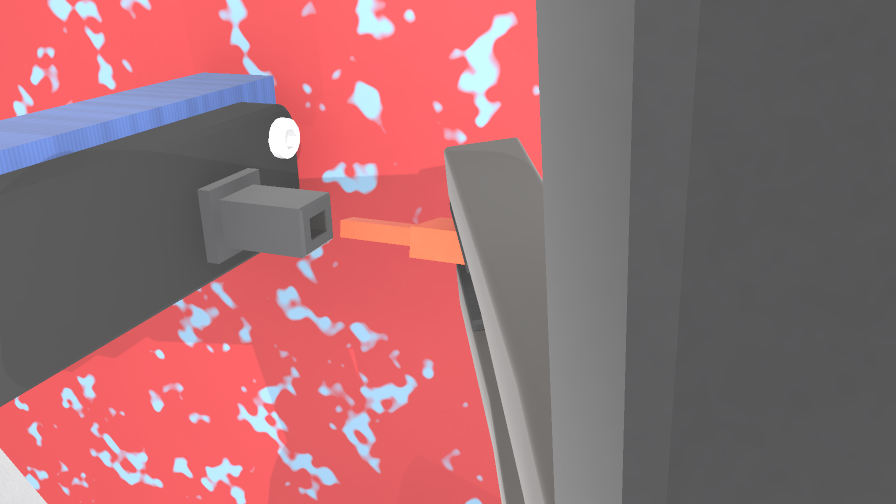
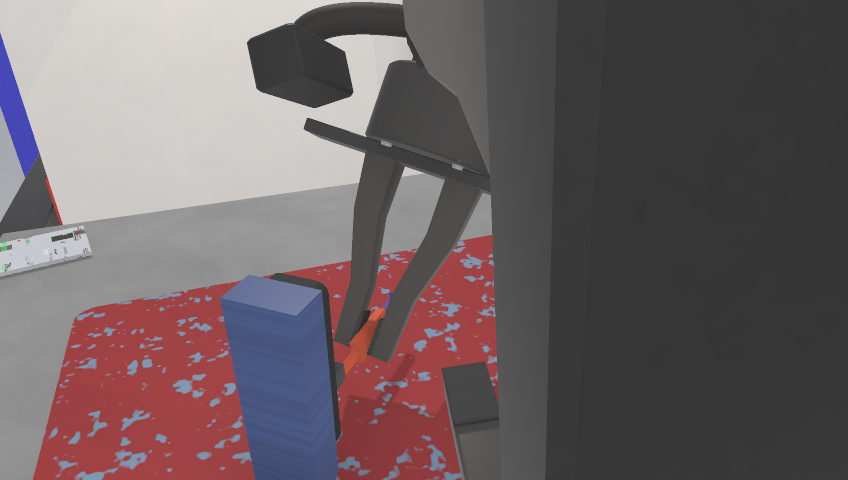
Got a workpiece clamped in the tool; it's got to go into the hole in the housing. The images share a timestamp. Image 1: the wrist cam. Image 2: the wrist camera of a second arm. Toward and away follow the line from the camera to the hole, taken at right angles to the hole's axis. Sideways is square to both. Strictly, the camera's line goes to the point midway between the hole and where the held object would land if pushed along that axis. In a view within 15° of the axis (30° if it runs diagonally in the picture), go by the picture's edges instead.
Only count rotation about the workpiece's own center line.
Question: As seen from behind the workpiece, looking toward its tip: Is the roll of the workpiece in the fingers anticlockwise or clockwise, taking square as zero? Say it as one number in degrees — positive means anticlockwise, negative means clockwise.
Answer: -22.3
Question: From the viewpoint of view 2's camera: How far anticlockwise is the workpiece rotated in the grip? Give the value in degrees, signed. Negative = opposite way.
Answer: 22.3
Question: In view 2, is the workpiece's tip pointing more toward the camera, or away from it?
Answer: toward
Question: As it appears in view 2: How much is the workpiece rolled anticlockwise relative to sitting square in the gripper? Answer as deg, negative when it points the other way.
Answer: 22.3
